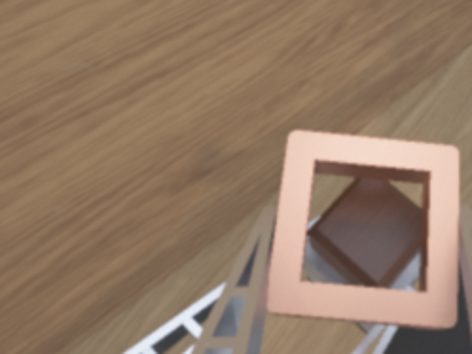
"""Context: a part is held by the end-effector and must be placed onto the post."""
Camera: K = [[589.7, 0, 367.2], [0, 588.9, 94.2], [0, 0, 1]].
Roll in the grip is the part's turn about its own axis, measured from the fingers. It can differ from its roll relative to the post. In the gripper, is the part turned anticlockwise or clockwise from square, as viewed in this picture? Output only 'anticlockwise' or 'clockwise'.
clockwise
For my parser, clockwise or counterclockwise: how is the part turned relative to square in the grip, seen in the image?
clockwise
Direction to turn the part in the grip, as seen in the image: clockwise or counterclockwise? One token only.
counterclockwise
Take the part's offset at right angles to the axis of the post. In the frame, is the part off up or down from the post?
down
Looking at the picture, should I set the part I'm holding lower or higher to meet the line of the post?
higher
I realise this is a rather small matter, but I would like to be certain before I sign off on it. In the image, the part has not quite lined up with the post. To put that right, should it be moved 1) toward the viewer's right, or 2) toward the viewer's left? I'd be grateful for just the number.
1
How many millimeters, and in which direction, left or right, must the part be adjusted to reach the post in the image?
2.3 mm, right
